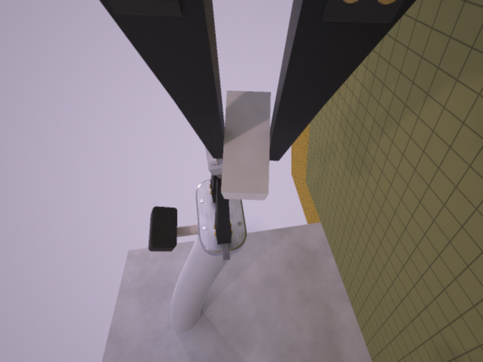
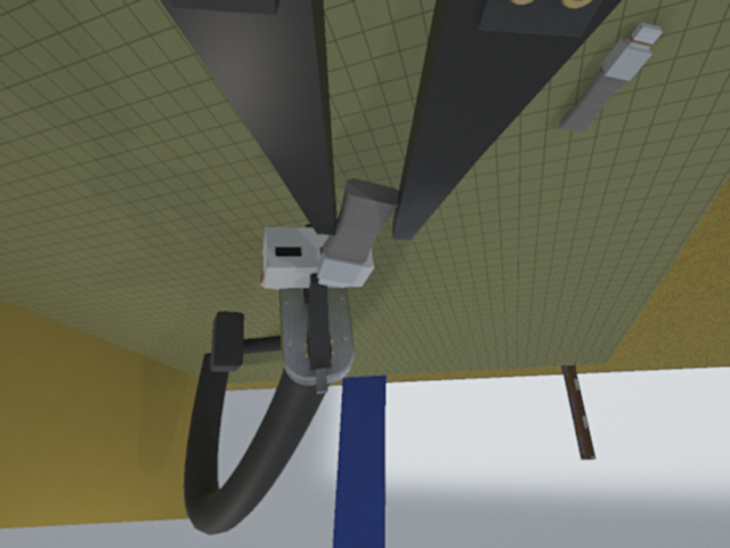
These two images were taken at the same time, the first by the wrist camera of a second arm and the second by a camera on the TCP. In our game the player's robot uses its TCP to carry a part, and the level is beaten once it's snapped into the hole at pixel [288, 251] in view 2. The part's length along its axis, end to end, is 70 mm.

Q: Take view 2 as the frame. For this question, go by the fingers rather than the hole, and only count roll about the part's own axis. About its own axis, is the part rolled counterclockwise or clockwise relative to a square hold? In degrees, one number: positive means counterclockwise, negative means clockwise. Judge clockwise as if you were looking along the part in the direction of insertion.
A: 0

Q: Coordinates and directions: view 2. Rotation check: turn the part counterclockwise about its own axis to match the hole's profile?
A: yes

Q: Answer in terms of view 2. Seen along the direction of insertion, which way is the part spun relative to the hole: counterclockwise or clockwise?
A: It's spun clockwise.

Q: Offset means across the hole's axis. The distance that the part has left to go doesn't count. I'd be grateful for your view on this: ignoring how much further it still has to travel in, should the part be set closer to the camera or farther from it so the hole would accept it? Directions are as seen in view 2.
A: farther

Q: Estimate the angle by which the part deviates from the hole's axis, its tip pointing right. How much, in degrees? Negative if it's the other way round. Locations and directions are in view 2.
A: 0

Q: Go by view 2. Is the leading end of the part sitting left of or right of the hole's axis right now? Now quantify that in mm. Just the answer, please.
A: 24.8 mm right

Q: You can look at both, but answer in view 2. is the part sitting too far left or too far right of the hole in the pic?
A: too far right

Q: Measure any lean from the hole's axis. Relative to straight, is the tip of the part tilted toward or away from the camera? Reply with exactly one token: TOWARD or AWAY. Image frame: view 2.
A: TOWARD
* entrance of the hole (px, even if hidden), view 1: (240, 181)
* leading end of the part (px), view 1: (211, 152)
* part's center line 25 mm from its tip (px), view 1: (217, 162)
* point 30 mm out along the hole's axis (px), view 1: (241, 189)
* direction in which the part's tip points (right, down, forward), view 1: [-0.05, -0.18, -0.98]
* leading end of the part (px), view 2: (331, 281)
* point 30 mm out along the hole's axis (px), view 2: (295, 219)
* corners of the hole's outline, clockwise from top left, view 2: (275, 246), (300, 247), (301, 256), (275, 255)
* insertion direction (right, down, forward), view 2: [-0.27, 0.42, 0.87]
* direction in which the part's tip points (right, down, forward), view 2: [-0.28, 0.46, 0.85]
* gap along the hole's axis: 5.1 mm
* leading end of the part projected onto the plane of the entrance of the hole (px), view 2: (329, 285)
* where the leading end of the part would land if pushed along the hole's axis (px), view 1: (210, 149)

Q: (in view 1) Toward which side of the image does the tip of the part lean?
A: Left

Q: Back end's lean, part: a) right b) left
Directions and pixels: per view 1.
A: a
